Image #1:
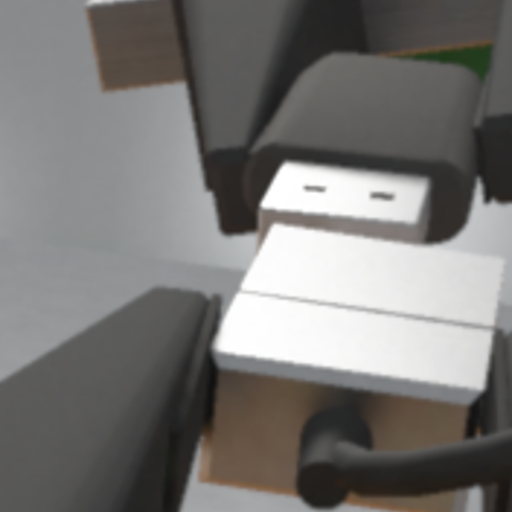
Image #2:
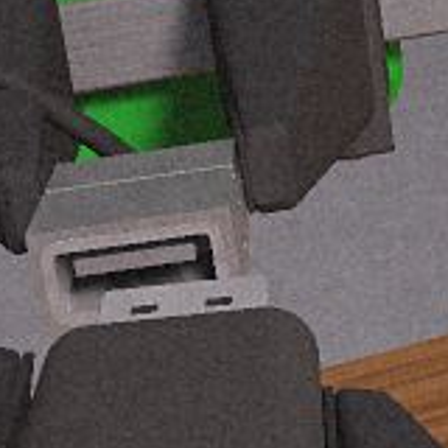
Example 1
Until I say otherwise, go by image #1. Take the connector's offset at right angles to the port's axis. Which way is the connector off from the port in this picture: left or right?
left
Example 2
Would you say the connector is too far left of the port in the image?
Yes
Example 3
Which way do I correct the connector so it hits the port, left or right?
right
